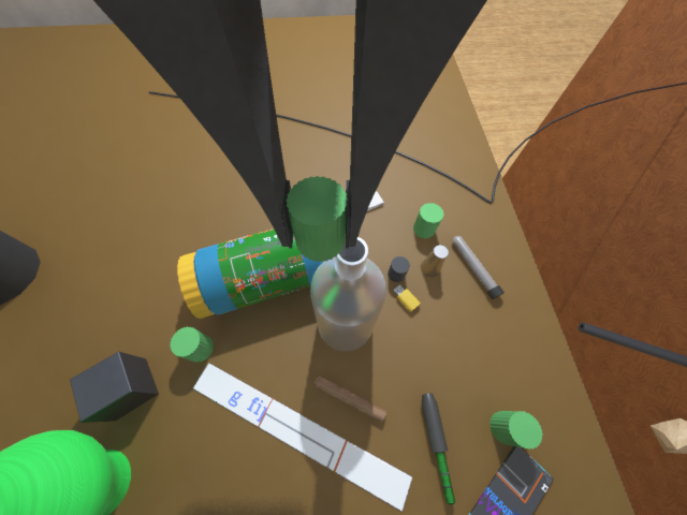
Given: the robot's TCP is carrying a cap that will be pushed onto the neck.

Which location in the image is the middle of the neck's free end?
(351, 249)
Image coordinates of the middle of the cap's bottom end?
(320, 239)
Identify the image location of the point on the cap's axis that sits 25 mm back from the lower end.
(317, 207)
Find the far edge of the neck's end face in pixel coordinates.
(351, 235)
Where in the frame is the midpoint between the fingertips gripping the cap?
(319, 231)
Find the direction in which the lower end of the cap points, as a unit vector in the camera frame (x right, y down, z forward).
[0.00, 0.46, 0.89]
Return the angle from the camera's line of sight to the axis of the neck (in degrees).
27 degrees
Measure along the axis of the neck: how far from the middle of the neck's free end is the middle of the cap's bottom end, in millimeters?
10.4 mm
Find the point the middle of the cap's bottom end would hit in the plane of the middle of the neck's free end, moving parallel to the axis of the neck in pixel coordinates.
(321, 250)
